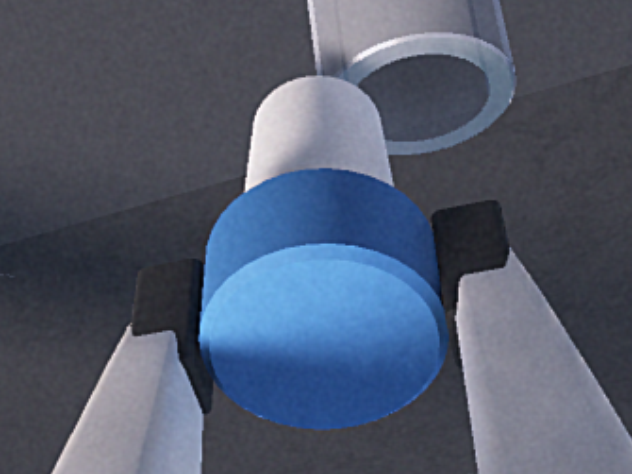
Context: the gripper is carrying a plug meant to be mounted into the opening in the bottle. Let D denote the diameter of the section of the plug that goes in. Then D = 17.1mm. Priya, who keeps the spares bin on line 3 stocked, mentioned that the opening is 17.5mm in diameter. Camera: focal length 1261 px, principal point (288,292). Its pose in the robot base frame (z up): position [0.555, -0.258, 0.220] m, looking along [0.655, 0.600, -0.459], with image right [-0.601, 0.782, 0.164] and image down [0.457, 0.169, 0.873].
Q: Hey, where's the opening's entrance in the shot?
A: (419,100)
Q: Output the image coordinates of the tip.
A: (317,131)
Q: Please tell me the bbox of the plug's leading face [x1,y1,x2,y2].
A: [253, 76, 380, 184]
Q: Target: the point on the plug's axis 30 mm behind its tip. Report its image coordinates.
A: (322,295)
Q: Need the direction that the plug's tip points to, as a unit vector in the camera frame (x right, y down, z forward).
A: [0.00, -0.64, 0.77]
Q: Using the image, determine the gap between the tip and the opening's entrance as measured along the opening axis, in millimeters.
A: 5.9 mm
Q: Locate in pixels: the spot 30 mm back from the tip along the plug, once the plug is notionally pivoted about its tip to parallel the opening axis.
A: (345,360)
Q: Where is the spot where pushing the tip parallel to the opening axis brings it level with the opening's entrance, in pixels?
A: (312,92)
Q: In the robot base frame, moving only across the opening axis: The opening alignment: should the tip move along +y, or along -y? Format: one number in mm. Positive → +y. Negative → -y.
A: +12.4
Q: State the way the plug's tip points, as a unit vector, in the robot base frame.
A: [0.21, 0.35, -0.91]
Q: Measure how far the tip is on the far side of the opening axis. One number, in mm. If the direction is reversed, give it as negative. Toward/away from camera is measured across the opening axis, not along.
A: -5.1
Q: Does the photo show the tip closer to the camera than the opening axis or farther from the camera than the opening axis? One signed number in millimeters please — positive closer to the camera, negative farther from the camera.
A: +5.1
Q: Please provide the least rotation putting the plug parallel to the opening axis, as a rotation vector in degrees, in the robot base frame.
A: [-17, 14, 1]
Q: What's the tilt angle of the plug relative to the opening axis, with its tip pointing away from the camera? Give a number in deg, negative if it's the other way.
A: +22
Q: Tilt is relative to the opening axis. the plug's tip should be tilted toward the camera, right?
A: yes
